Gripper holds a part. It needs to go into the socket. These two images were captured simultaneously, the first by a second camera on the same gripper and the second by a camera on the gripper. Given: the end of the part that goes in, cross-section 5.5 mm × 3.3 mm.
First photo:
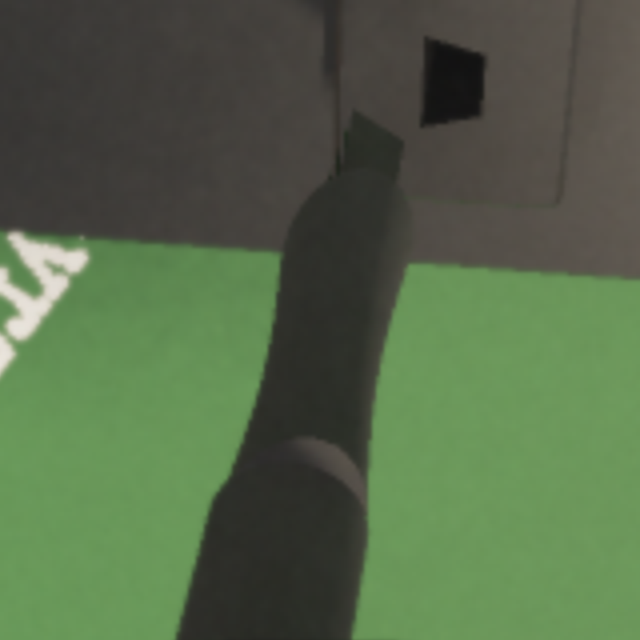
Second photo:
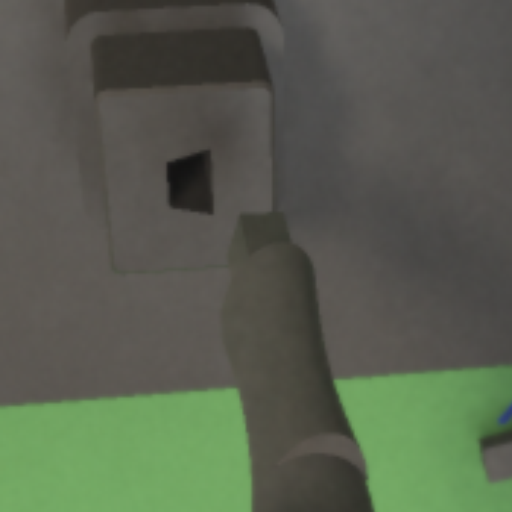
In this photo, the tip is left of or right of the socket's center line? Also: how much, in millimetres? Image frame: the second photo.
Right, 4.1 mm

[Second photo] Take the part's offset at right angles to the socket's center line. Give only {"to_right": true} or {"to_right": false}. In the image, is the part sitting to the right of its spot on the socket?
{"to_right": true}

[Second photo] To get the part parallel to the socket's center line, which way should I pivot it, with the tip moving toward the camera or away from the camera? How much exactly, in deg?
Toward, 1°

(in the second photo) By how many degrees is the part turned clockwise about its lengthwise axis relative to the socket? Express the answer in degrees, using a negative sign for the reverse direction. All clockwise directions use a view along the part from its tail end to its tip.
17

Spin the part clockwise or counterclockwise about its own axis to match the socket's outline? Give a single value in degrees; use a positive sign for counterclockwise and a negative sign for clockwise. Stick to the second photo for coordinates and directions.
17
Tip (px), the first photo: [366, 157]
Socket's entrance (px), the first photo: [453, 84]
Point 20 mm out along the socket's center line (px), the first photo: [423, 268]
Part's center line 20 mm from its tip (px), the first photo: [321, 369]
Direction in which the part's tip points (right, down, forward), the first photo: [0.13, -0.65, 0.75]
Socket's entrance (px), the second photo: [190, 183]
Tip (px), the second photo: [253, 237]
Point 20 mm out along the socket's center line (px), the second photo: [211, 320]
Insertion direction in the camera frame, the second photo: [-0.14, -0.64, 0.76]
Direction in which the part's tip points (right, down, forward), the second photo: [-0.13, -0.63, 0.77]
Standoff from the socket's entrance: 9.1 mm
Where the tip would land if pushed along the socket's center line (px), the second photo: [240, 180]
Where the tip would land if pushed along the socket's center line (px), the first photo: [383, 80]
